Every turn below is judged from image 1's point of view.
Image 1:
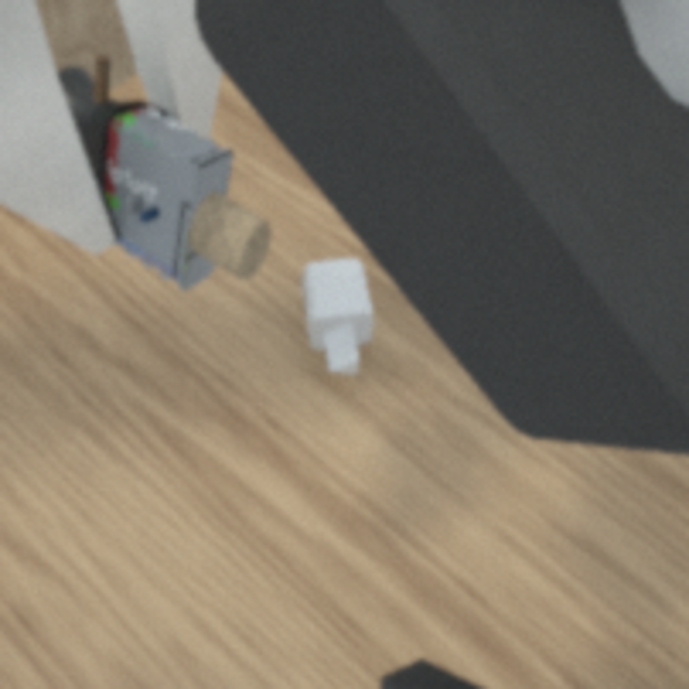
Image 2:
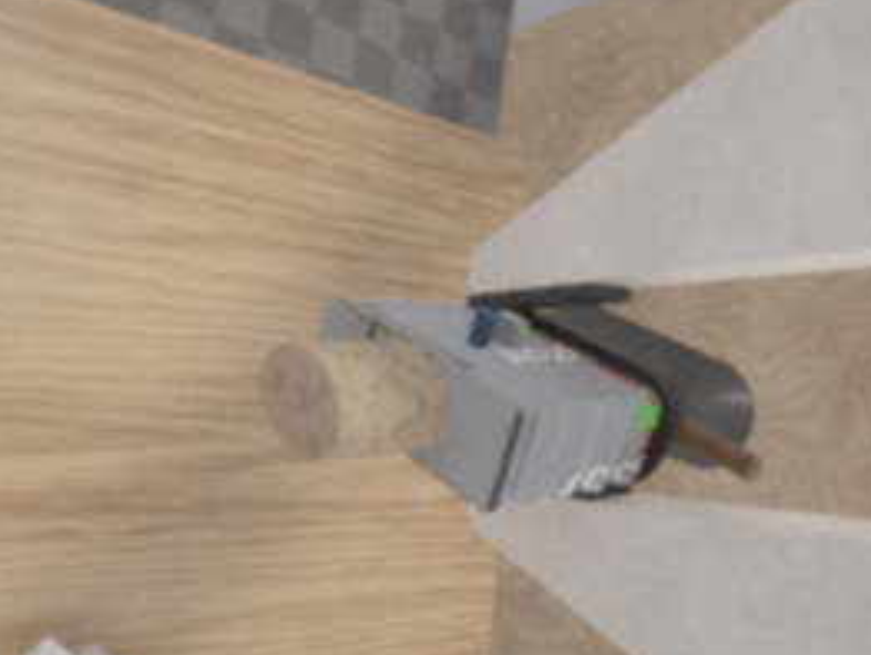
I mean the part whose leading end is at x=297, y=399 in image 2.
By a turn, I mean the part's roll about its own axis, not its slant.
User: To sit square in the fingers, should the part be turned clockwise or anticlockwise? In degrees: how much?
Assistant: 23.6 degrees anticlockwise
